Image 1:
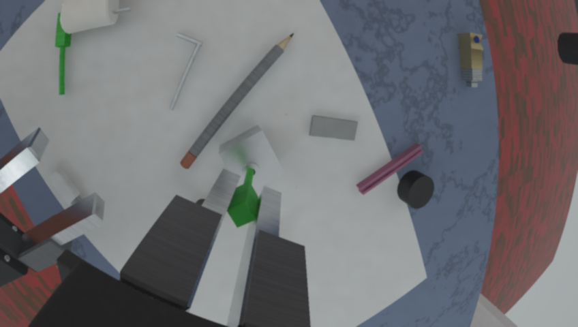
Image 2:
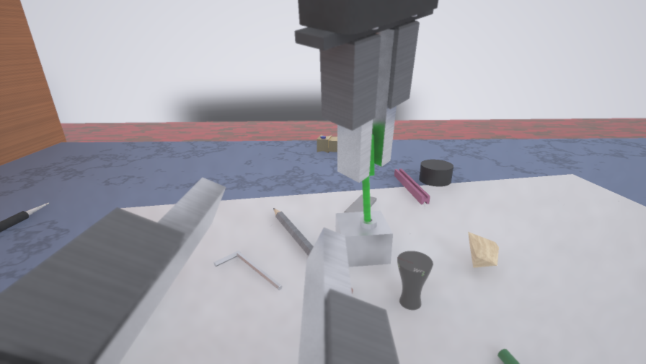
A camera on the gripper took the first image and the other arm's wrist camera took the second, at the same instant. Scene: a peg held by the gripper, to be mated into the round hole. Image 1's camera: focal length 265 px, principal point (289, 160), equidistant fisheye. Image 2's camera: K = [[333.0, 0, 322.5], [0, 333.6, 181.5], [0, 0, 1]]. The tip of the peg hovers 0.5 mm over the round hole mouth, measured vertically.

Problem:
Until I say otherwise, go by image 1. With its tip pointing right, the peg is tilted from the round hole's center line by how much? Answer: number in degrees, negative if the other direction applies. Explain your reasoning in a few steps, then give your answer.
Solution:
Tip at (250, 171)
50 mm back along its center line: (244, 197)
If it were straight, that would be at (259, 199)
The difference has a component of 13.0 px left
At about 1.77 px/mm, that's 13.0 / 1.77 = 7.3 mm
Its rear end leans asin(7.3 / 50) = 8° that way, so its tip points right
=> 8

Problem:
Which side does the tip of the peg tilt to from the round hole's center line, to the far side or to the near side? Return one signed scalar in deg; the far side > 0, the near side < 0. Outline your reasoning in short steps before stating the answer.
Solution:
Tip at (250, 171)
50 mm back along its center line: (244, 197)
If it were straight, that would be at (259, 199)
The difference has a component of 5.7 px to the near side
At about 1.61 px/mm, that's 5.7 / 1.61 = 3.5 mm
Its rear end leans asin(3.5 / 50) = 4° that way, so its tip points to the far side
=> 4

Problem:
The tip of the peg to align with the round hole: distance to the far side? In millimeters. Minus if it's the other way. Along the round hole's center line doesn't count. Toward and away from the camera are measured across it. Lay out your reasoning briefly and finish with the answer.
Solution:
Image 1: tip at (250, 171), round hole at (251, 172)
Image 2: tip at (367, 219), round hole at (368, 219)
Let g be the gap along the axis, d the offset away from image 1's camera, and s the offset to the right in image 1
s ≈ -0.8 mm
In image 1 it looks -0.7 mm out along the axis: 0.34 g + 0.94 d + 0.01 s = -0.7
In image 2 it looks 0.1 mm out along the axis: 0.87 g + 0.02 d + 0.49 s = 0.1
Solving: g = 0.6 mm, d = -0.9 mm
=> 0.9

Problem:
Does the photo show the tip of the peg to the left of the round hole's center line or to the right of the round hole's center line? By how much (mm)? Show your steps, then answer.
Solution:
Tip at (250, 171), round hole at (251, 172)
Gap along the axis ≈ 0.5 mm
Pushed straight in, it lands at (250, 171)
Its miss has a component of 1.0 px left
Scale that way ≈ 1.34 px/mm
Offset = 1.0 / 1.34 = 0.7 mm
=> 0.7 mm left

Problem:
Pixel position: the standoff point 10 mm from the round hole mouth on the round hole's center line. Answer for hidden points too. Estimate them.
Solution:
(253, 176)

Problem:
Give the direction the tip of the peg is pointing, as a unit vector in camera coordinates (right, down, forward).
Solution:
[-0.08, -0.25, 0.96]

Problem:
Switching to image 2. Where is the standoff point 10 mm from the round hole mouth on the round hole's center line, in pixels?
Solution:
(369, 208)

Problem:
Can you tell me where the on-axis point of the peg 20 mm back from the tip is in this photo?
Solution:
(366, 198)

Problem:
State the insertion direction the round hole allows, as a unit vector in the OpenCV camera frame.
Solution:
[0.01, 0.92, 0.39]

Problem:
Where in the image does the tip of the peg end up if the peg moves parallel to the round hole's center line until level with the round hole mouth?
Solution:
(367, 220)

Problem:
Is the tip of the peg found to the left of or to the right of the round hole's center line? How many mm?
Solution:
0.9 mm left

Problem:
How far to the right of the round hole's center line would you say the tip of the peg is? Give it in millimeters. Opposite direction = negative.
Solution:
-0.9
